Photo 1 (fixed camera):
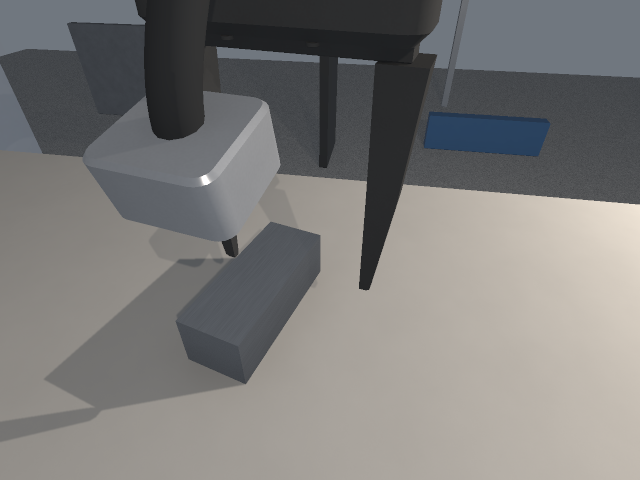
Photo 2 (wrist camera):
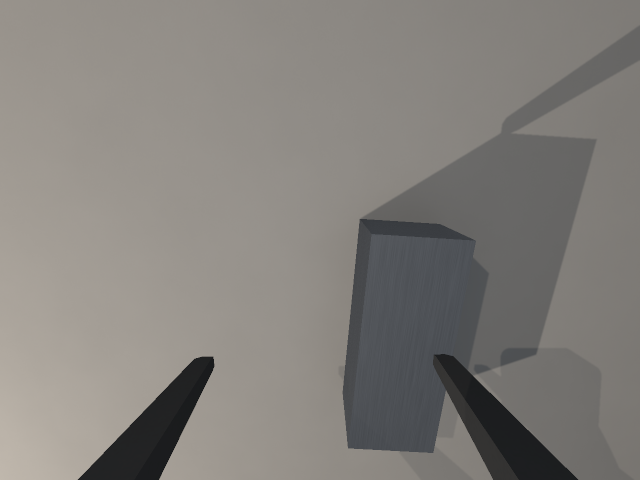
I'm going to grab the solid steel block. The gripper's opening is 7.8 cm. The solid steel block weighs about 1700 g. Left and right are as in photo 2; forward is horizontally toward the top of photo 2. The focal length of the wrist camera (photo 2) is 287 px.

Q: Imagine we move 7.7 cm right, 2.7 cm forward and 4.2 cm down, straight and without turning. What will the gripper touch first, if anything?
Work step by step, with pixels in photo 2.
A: Path of the gripper's tip: (323, 360) to (484, 253)
Height above the table: 7.4 cm to 3.2 cm
After 7.5 cm, a finger hits the solid steel block at (367, 273).
Answer: The solid steel block

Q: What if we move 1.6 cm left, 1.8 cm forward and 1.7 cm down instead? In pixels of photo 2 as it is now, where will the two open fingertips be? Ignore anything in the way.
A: (184, 294) and (380, 292)

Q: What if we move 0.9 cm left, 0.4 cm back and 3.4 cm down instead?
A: (222, 321) and (386, 319)
